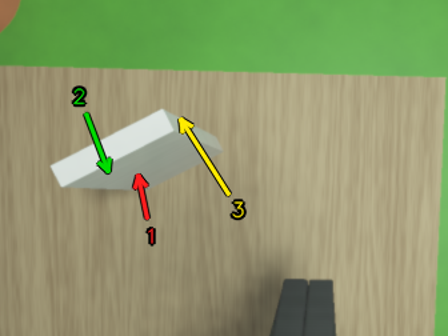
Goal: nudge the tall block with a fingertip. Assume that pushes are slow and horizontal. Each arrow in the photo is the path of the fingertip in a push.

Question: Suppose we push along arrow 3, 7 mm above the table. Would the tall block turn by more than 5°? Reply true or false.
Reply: true
